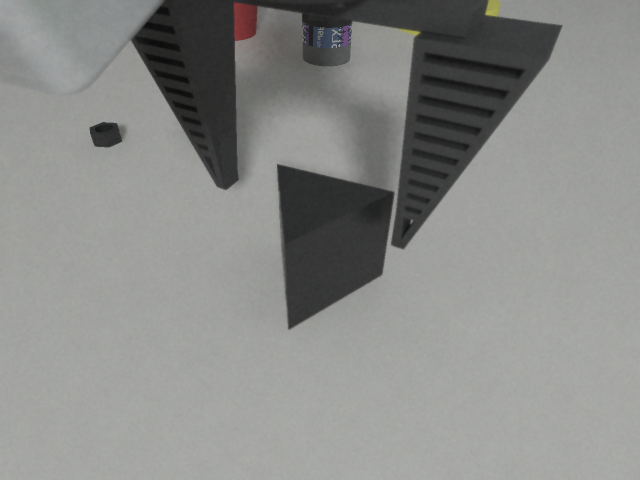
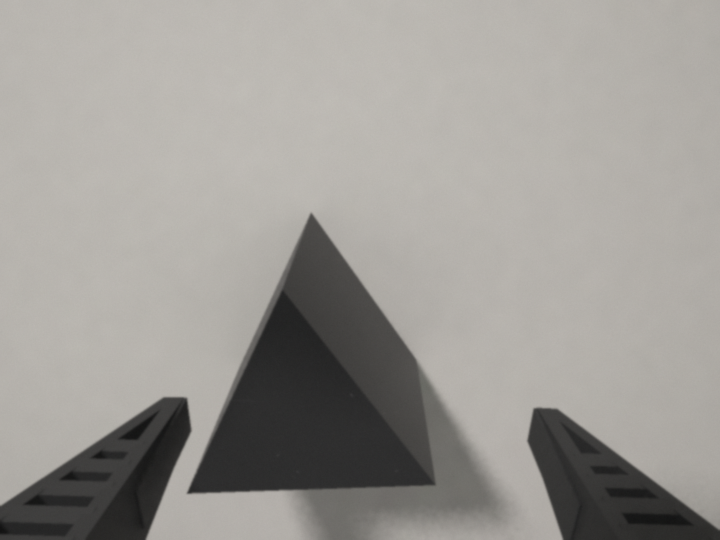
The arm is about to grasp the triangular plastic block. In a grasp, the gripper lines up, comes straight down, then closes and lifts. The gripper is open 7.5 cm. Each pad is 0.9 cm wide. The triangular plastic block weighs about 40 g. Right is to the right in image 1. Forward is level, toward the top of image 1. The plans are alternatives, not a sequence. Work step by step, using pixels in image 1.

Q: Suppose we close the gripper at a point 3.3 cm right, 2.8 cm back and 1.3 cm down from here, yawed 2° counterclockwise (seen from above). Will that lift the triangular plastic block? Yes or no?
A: Open fingertips: [306, 254] and [496, 317]
Their height above the table: 1.3 cm
Way in: a finger hits the triangular plastic block at [299, 199].
Answer: No

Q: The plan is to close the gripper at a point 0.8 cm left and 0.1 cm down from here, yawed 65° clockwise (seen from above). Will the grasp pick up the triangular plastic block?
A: Open fingertips: [276, 276] and [295, 164]
Their height above the table: 2.5 cm
Way in: a finger hits the triangular plastic block at [287, 240].
Answer: No.
